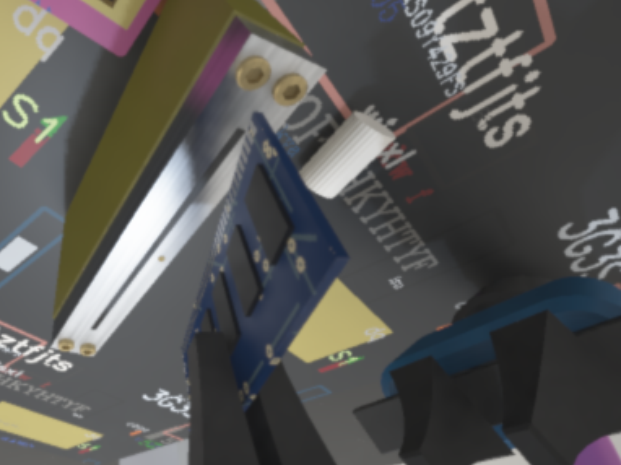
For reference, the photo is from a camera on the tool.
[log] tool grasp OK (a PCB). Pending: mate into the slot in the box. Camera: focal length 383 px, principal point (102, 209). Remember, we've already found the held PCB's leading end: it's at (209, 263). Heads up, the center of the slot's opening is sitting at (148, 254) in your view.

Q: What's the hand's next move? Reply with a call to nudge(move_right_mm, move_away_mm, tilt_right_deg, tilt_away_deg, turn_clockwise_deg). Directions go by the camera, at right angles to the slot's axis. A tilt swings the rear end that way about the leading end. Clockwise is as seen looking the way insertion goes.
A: nudge(-15.0, 1.6, 0, 0, 22)
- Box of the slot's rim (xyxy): [91, 132, 242, 328]
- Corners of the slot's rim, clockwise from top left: (233, 132), (242, 136), (97, 328), (91, 327)
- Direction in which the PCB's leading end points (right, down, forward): [0.01, -0.68, 0.74]
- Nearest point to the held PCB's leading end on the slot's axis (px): (151, 276)
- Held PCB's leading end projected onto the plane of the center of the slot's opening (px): (204, 241)
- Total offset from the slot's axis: 15 mm
